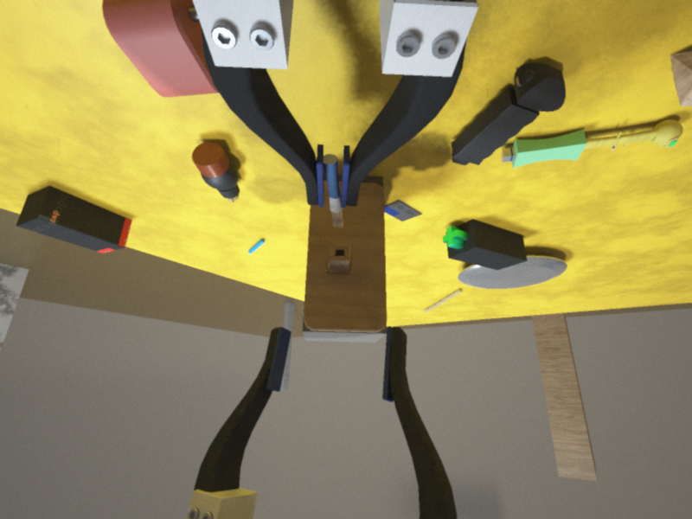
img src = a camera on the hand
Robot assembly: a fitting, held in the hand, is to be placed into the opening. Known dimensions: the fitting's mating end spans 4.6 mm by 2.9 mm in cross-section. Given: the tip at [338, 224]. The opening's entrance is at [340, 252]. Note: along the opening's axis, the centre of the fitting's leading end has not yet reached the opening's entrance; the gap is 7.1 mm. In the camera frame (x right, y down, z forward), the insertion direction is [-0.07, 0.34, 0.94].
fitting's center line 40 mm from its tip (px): [330, 167]
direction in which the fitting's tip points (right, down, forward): [0.07, 0.50, 0.86]
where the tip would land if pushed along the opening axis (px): [338, 230]
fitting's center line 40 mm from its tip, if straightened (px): [343, 181]
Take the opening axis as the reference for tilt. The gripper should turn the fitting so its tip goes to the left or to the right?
So the tip goes to the left.
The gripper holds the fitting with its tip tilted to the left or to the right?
The tip is tilted to the right.
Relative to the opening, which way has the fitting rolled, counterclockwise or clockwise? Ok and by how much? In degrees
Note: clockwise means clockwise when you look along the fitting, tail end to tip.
Hard to tell from this view: somewhere between 19 deg clockwise and 9 deg counterclockwise. I'd look again from closer, or from another side.
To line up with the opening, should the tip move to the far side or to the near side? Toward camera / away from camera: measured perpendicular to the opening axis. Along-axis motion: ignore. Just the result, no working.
near side
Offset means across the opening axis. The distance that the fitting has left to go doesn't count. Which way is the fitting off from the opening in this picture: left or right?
left
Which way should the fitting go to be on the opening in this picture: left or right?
right
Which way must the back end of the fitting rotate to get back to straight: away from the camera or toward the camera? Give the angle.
Toward the camera, 10°
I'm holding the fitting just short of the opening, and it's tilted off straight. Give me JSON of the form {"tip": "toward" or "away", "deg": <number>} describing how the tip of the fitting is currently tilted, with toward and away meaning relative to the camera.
{"tip": "toward", "deg": 10}
